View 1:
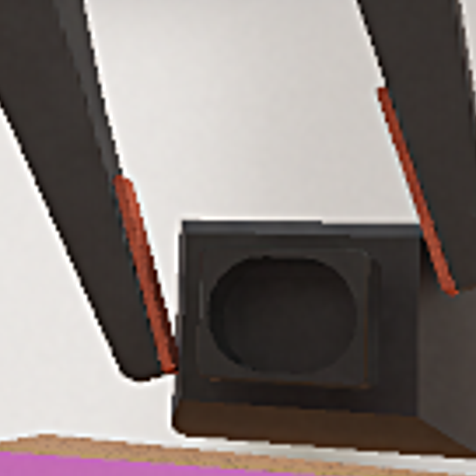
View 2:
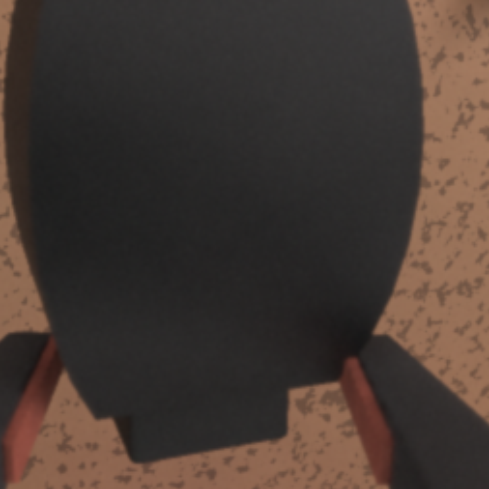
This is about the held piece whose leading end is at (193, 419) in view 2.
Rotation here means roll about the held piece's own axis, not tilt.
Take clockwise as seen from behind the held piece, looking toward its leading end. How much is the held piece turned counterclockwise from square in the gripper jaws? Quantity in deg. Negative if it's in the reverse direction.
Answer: 18
